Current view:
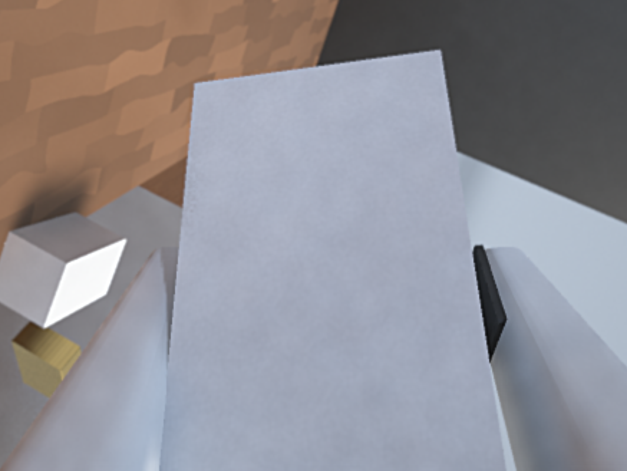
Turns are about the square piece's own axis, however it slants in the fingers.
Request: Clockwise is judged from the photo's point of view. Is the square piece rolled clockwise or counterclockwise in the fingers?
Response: Counterclockwise

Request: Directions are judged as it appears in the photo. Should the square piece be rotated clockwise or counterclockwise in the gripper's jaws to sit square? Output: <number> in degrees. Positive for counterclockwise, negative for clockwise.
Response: -13
